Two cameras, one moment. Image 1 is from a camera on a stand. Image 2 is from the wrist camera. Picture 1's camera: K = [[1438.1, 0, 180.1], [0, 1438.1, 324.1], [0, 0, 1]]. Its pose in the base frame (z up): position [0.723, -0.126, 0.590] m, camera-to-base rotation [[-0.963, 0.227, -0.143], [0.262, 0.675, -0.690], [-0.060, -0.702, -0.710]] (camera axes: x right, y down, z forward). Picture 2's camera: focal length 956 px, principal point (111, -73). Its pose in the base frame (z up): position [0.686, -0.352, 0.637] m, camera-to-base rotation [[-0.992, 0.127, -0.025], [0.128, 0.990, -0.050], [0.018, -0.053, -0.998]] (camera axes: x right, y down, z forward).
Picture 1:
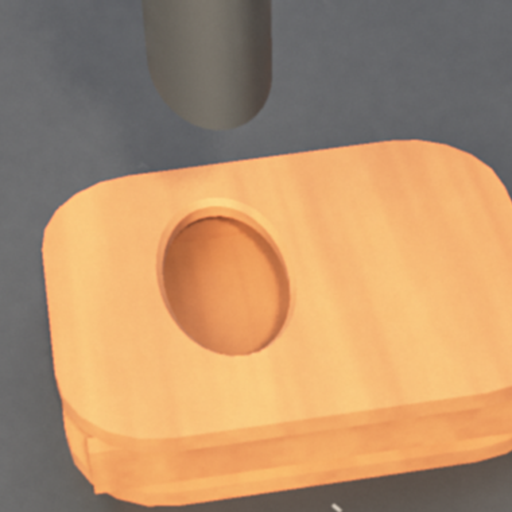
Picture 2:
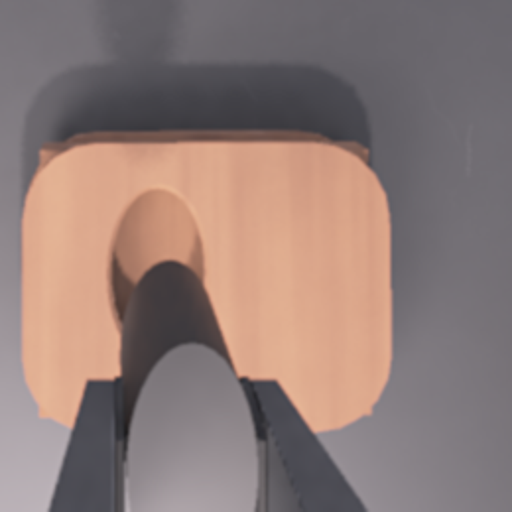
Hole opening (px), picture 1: (225, 272)
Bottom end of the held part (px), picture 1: (208, 59)
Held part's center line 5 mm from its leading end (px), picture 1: (206, 29)
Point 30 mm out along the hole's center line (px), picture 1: (217, 122)
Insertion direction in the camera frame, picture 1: [0.06, 0.70, 0.71]
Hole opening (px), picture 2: (158, 274)
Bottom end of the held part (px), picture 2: (170, 357)
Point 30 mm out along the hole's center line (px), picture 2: (169, 325)
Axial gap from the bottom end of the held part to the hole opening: 41.8 mm
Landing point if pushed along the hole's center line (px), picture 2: (154, 278)
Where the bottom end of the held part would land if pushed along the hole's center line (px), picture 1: (220, 277)

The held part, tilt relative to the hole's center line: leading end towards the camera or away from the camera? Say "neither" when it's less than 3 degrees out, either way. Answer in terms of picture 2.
neither

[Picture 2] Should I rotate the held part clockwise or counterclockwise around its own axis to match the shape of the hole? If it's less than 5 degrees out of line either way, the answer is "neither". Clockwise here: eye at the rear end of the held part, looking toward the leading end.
neither

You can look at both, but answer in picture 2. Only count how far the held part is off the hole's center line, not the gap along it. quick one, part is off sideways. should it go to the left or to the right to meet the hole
to the right

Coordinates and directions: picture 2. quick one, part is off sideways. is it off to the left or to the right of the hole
to the left

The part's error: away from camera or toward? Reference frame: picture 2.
Away from the camera.

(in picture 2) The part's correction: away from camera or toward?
Toward the camera.
